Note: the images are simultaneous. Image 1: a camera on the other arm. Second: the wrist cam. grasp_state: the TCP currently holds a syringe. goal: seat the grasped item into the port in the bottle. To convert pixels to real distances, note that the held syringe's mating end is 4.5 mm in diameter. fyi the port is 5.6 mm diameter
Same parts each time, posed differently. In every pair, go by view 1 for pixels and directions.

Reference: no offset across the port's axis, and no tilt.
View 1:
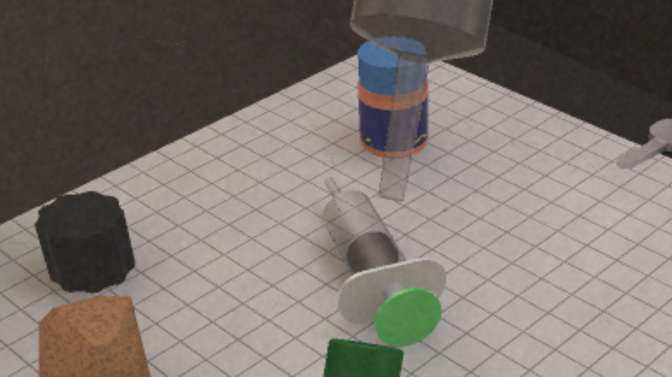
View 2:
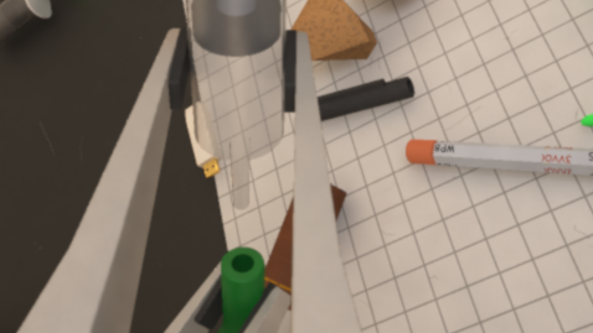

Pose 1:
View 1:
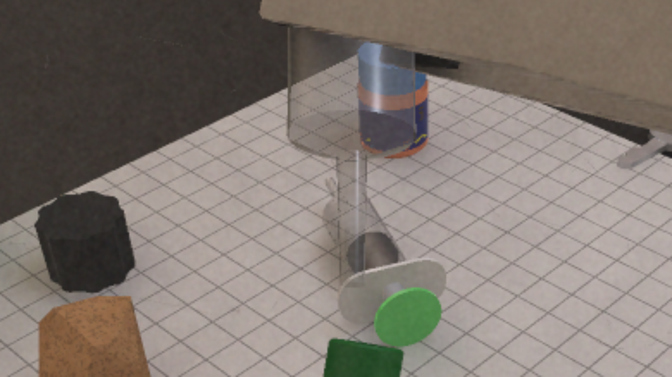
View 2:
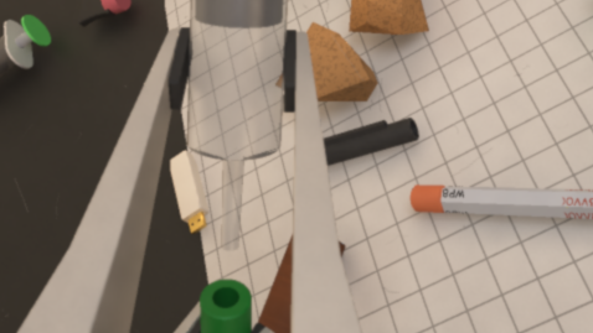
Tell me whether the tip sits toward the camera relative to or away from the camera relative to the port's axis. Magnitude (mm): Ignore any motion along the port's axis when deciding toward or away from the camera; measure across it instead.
away, 5 mm

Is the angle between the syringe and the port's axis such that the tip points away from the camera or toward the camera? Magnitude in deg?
toward, 14°

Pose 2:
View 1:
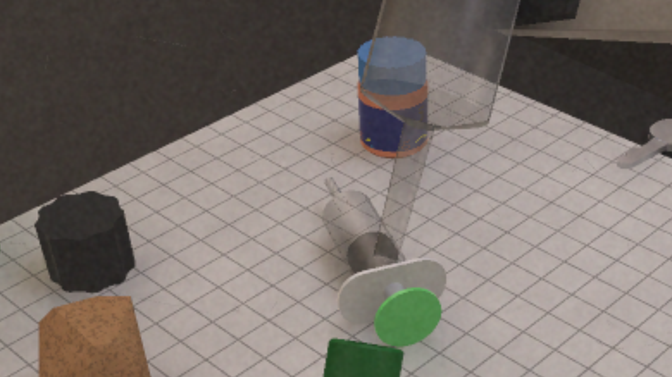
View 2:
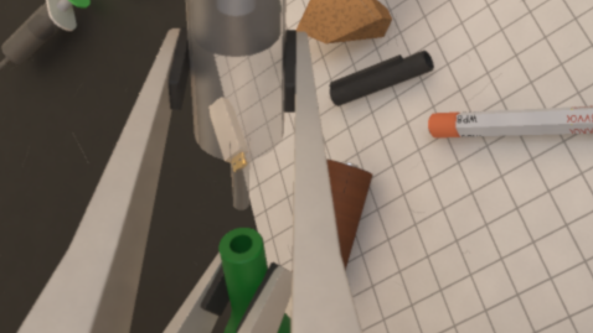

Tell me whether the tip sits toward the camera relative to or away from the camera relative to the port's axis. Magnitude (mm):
away, 2 mm

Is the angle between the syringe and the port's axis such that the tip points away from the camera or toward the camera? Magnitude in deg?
toward, 4°
